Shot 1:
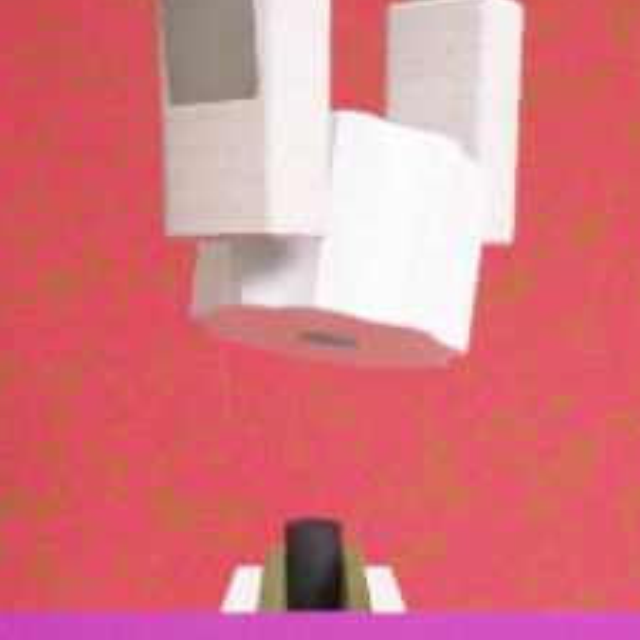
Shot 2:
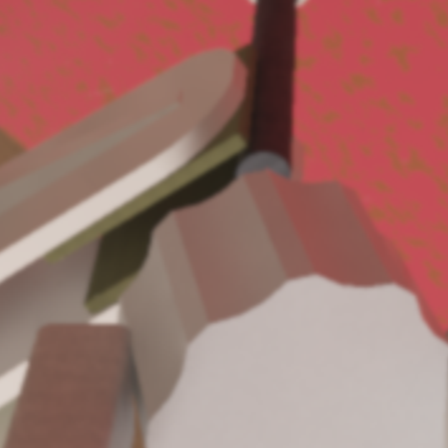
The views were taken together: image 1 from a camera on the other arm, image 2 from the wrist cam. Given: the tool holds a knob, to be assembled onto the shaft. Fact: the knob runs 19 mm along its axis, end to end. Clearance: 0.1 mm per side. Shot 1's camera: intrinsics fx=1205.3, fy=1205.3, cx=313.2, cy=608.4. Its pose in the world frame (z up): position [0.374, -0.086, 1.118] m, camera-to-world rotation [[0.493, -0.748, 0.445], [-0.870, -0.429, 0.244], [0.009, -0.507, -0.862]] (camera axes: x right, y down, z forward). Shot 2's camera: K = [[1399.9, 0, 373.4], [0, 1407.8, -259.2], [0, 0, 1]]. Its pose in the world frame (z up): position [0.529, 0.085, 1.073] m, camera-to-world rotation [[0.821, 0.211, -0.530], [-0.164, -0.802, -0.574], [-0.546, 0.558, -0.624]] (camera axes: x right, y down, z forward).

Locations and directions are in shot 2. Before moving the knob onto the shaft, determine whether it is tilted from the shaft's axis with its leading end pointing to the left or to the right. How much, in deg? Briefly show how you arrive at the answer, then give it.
Leading end at [260, 298]
10 mm back along its center line: [284, 359]
If it were straight, that would be at [256, 364]
The difference has a component of 27.8 px to the right
At about 10.28 px/mm, that's 27.8 / 10.28 = 2.7 mm
Its tail end leans asin(2.7 / 10) = 16° that way, so its leading end points to the left
So: Left, 16°

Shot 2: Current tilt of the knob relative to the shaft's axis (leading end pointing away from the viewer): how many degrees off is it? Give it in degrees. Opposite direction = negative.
2

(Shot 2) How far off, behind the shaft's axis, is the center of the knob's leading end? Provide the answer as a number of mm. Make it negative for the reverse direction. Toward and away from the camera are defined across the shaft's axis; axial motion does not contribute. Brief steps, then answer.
Shot 2: leading end at [260, 298], shaft at [263, 177]
Shot 1: leading end at [327, 339], shaft at [313, 523]
Let g be the gap along the axis, d the offset away from shot 2's camera, and s the offset to the right in shot 2
s ≈ 0.5 mm
In shot 2 it looks 12.0 mm out along the axis: 0.53 g + 0.85 d = 12.0
In shot 1 it looks 19.8 mm out along the axis: 0.98 g - 0.13 d + 0.16 s = 19.8
Solving: g = 20.3 mm, d = 1.5 mm
So: 1.5
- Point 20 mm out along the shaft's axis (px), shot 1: [313, 342]
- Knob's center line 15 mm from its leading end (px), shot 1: [346, 200]
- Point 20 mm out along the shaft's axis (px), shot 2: [256, 284]
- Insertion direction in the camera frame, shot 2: [-0.04, -0.25, 0.97]
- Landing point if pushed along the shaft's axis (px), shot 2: [267, 188]
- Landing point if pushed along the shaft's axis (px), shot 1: [326, 524]
